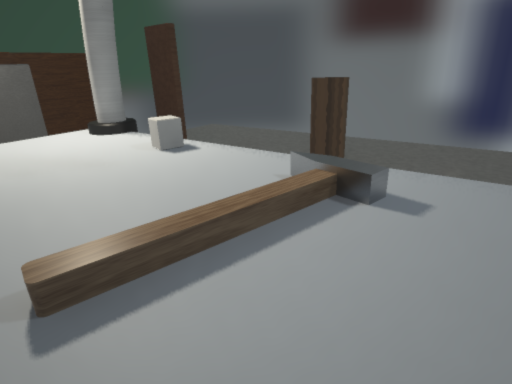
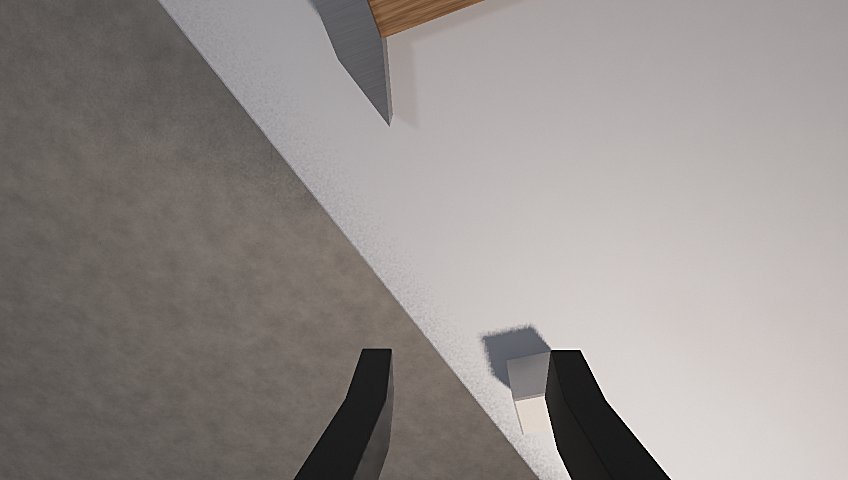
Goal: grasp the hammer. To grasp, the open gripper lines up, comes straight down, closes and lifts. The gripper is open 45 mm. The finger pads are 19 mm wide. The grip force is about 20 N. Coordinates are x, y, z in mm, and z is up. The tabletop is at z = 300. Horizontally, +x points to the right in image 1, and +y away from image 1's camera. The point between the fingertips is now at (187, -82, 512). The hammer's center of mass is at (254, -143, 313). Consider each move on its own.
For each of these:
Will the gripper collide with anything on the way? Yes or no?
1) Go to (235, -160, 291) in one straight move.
Yes
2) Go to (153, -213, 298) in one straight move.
Yes
